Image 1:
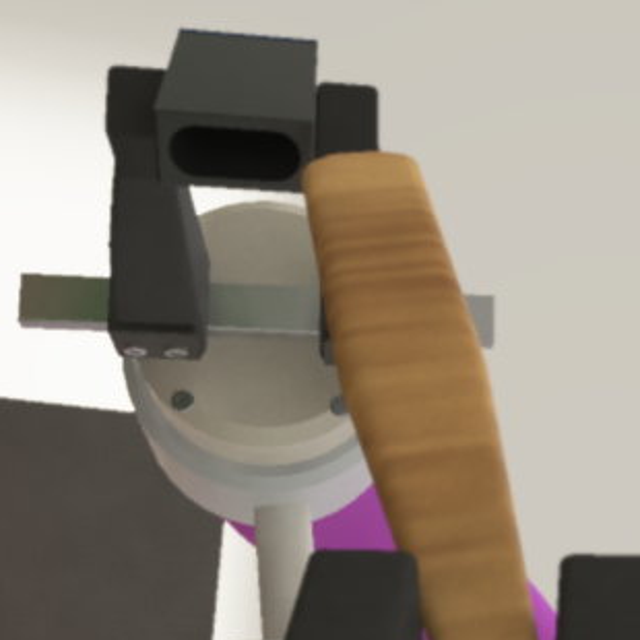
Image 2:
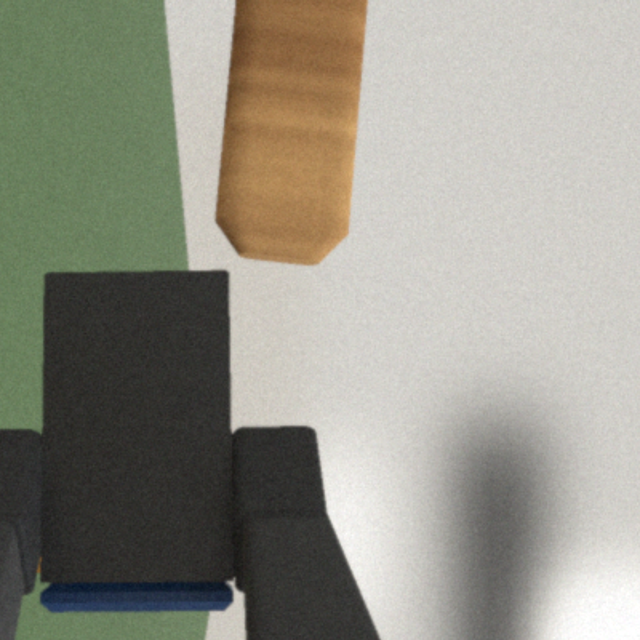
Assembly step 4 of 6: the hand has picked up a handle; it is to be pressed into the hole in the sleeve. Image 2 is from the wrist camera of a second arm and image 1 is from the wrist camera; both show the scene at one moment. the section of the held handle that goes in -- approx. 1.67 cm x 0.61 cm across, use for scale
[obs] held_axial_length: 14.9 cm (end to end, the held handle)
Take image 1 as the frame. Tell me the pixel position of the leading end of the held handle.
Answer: (358, 164)
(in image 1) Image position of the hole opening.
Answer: (235, 154)
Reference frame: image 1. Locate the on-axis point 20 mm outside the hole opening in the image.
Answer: (226, 210)
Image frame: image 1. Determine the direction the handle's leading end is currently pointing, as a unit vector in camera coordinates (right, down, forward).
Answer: [-0.25, -0.62, 0.75]
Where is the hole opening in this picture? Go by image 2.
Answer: (140, 281)
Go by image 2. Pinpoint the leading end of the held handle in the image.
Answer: (278, 259)
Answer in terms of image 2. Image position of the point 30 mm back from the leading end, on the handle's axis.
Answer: (299, 25)
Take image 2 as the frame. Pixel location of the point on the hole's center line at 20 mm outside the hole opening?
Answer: (139, 125)
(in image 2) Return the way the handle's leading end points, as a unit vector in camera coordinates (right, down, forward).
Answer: [-0.09, 0.99, -0.09]
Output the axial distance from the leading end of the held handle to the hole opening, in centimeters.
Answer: 0.28 cm
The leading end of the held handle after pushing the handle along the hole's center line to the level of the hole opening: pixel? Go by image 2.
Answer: (279, 281)
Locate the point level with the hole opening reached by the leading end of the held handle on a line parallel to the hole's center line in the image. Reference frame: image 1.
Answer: (357, 157)
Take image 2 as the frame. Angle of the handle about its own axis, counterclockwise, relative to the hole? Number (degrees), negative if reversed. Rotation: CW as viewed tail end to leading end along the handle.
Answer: 6
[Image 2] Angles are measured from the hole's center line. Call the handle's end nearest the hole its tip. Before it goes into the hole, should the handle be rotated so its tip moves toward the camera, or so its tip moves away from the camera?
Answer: It should be rotated so its tip moves toward the camera.
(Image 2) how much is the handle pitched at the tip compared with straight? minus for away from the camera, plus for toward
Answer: -3°
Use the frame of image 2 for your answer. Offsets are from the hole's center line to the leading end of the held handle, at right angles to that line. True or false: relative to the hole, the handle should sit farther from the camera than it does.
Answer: False
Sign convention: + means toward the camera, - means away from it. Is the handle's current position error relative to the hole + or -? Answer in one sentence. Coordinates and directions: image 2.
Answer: The error is -.
